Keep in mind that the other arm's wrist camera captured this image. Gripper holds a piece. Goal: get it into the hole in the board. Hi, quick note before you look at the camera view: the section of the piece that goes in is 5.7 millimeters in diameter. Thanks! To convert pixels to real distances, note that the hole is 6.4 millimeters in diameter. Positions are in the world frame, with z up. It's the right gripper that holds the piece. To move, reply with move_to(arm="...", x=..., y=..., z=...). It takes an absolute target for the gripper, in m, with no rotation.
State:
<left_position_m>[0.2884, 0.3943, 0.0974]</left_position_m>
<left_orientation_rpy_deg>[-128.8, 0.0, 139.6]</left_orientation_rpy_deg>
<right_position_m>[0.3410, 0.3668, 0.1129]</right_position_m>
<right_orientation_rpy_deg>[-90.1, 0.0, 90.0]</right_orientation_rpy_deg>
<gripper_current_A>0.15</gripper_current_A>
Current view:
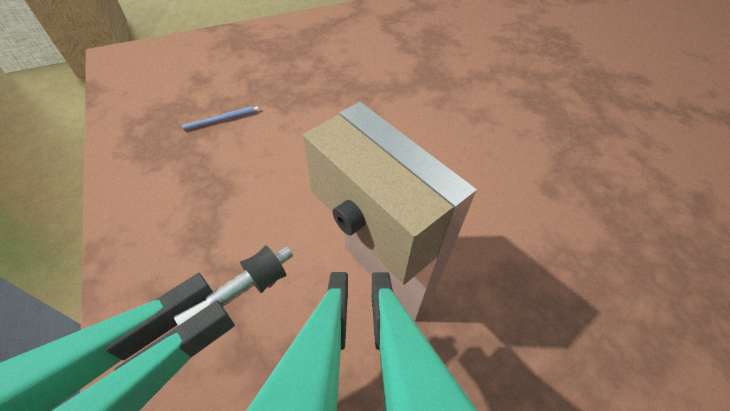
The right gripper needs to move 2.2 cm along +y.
move_to(arm="right", x=0.3410, y=0.3888, z=0.1129)
